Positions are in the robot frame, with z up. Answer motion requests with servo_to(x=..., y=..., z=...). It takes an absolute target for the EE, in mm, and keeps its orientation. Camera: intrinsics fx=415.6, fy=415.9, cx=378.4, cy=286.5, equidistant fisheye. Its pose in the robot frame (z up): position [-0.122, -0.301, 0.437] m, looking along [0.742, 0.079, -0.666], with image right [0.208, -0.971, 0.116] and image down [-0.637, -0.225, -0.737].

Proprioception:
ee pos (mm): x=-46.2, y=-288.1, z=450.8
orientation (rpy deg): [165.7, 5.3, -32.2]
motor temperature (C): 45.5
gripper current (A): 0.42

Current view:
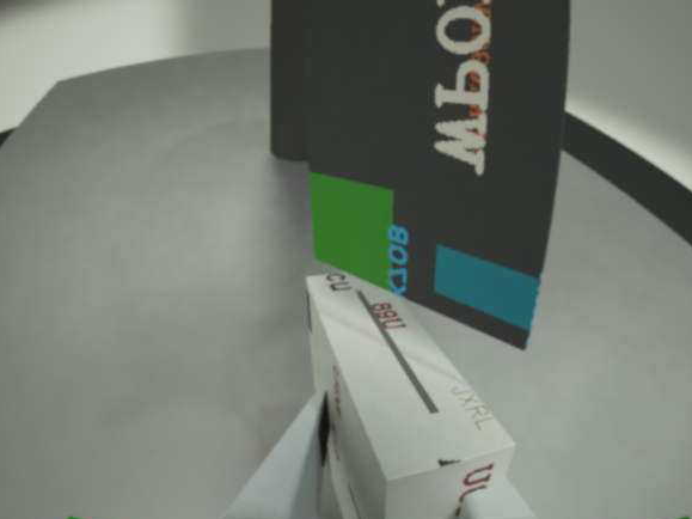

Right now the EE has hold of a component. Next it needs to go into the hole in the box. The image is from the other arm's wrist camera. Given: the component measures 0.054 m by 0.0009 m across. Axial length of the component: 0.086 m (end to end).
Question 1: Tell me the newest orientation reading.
[165.7, 5.3, -32.2]
